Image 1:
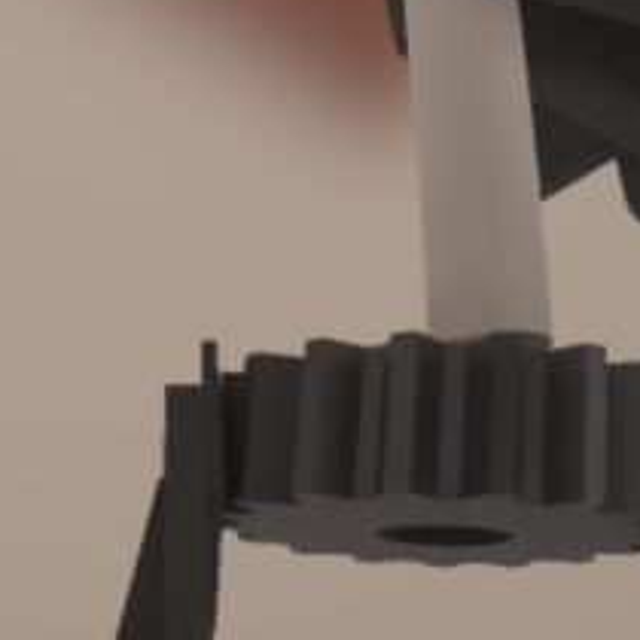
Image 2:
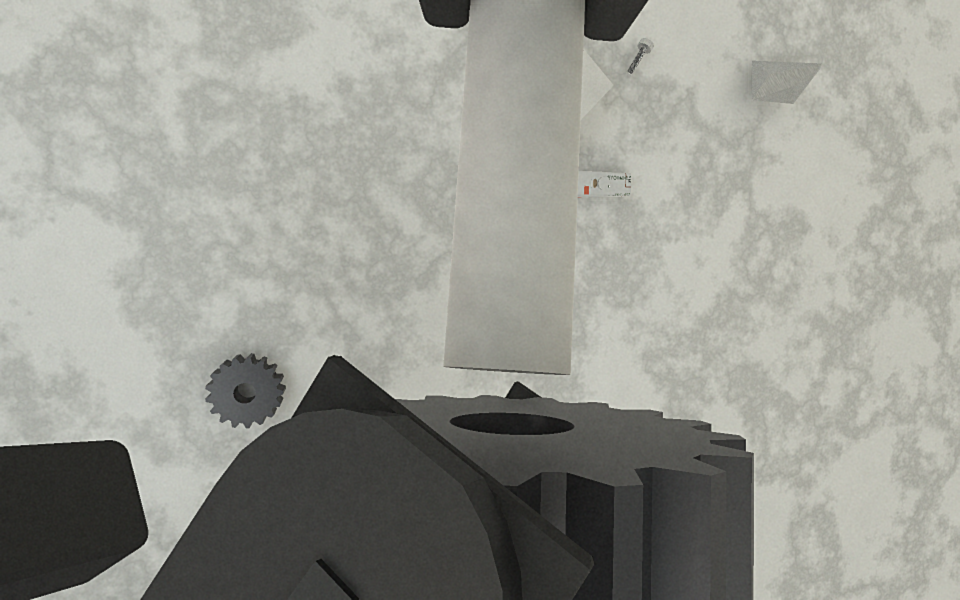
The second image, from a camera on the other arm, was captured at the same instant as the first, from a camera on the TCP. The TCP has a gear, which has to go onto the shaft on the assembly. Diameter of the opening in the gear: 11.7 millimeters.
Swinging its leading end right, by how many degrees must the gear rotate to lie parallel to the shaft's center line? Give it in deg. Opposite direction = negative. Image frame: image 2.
+2

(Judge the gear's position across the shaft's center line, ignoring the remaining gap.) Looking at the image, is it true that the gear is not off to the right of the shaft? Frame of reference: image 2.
No

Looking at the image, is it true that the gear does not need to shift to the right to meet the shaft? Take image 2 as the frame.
Yes

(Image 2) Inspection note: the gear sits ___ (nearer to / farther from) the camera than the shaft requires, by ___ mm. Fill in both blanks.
Farther from, 4 mm

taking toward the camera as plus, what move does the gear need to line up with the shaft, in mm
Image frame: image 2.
+4 mm

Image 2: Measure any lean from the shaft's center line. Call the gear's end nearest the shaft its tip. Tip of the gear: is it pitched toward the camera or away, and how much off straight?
Toward, 5°

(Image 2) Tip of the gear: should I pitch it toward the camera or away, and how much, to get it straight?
Away, 5°

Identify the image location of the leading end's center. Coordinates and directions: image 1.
(451, 399)

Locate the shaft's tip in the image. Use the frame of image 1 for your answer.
(491, 348)

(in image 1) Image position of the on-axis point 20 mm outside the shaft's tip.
(503, 571)

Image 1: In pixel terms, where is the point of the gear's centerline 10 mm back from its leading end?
(445, 511)

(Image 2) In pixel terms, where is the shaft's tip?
(506, 371)

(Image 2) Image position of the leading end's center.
(511, 422)

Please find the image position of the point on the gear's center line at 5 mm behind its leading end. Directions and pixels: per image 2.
(510, 476)

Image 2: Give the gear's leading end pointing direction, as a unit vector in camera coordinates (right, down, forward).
[0.03, -1.00, 0.05]

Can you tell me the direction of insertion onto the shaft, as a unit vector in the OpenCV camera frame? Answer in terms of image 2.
[0.06, -0.99, 0.15]

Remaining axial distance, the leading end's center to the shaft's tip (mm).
5 mm

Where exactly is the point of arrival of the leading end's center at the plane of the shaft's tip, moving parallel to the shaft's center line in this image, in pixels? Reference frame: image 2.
(514, 372)

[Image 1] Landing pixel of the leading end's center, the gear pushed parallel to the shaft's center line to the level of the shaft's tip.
(449, 348)
